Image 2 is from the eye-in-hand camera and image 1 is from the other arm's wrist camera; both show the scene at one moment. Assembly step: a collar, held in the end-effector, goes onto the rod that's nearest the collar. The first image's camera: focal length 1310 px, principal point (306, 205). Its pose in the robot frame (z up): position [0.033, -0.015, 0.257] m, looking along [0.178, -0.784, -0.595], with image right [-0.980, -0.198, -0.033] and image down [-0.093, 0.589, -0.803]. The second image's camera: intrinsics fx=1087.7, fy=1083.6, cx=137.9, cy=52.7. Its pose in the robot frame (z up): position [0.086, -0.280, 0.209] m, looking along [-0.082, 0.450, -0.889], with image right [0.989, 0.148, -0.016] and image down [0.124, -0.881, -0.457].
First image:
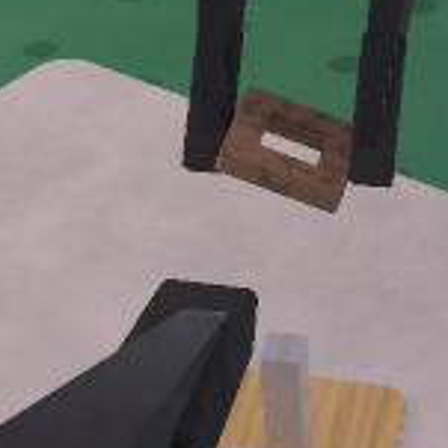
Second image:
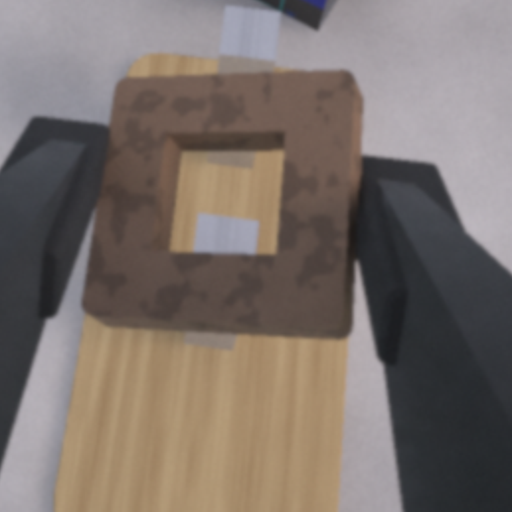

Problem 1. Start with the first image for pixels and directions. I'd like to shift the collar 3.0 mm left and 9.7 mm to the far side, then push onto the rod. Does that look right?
No. That move goes the wrong way. Swing the collar's rear end 19° left and 3° to the far side, pivoting on its lower end. Shift the collar 3.0 mm left and 9.7 mm to the near side. Then push it straight on.
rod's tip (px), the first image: (283, 347)
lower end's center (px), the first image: (286, 157)
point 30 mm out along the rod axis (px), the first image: (277, 245)
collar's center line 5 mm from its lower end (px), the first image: (293, 140)
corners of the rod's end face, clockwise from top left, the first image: (268, 331), (307, 336), (299, 363), (259, 358)
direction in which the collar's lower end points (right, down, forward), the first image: [-0.30, 0.74, 0.60]
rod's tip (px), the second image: (225, 246)
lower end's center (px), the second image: (233, 208)
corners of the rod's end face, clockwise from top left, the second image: (198, 212), (259, 221), (252, 280), (190, 271)
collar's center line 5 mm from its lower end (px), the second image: (219, 192)
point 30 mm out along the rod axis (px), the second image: (238, 174)
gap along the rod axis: 46.1 mm
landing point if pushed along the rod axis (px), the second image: (213, 312)
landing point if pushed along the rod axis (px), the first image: (295, 318)
